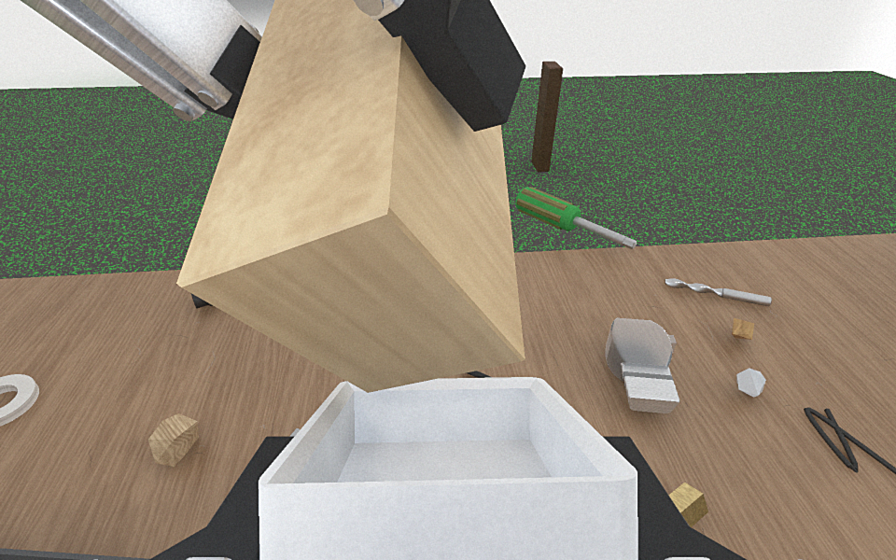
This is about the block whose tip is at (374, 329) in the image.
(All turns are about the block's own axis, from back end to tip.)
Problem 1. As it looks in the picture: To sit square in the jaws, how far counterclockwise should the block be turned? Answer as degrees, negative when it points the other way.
11.2
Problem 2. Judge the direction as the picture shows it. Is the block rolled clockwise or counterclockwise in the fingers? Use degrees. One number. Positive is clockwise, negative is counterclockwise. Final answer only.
11.2
